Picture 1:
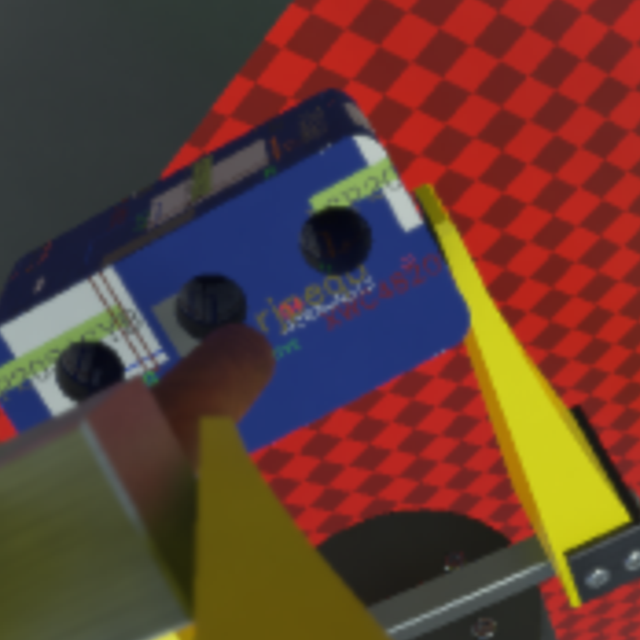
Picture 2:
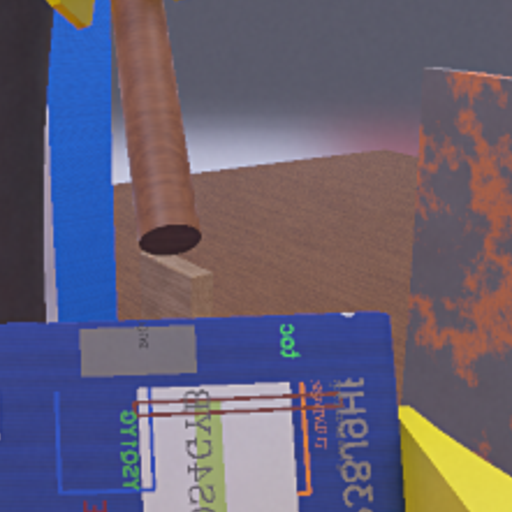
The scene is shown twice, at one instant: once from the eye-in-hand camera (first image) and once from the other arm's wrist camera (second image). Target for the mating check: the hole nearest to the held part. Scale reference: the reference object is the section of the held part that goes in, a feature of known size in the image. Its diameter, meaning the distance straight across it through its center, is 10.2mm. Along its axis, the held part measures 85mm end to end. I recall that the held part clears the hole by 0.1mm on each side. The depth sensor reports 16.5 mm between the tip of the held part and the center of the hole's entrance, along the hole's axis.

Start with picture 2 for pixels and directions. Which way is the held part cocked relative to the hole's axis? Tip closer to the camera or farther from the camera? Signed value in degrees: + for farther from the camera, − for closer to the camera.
-13
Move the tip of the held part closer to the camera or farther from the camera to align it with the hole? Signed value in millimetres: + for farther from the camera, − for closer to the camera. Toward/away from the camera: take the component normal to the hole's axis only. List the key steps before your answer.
Picture 2: tip at (170, 240), hole at (161, 346)
Picture 1: tip at (237, 361), hole at (211, 308)
Let g be the gap along the axis, d the offset away from picture 2's camera, and s the offset to the right in picture 2
s ≈ 2.1 mm
In picture 2 it looks 16.9 mm out along the axis: 0.99 g - 0.16 d = 16.9
In picture 1 it looks 7.1 mm out along the axis: 0.31 g - 0.84 d - 0.45 s = 7.1
Solving: g = 16.5 mm, d = -3.5 mm
=> 3.5
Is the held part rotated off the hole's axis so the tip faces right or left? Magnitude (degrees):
right, 6 degrees
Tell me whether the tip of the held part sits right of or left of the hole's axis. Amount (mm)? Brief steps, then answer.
Tip at (170, 240), hole at (161, 346)
Gap along the axis ≈ 16.5 mm
Pushed straight in, it lands at (174, 342)
Its miss has a component of 13.2 px right
Scale that way ≈ 6.31 px/mm
Offset = 13.2 / 6.31 = 2.1 mm
=> right, 2.1 mm
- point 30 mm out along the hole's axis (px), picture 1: (211, 383)
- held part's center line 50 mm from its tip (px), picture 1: (148, 455)
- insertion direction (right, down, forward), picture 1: [-0.06, -0.26, 0.96]
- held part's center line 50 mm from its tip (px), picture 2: (138, 15)
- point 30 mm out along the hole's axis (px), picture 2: (155, 170)
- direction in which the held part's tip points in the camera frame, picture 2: [0.18, 0.88, -0.43]
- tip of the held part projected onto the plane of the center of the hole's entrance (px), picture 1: (235, 321)
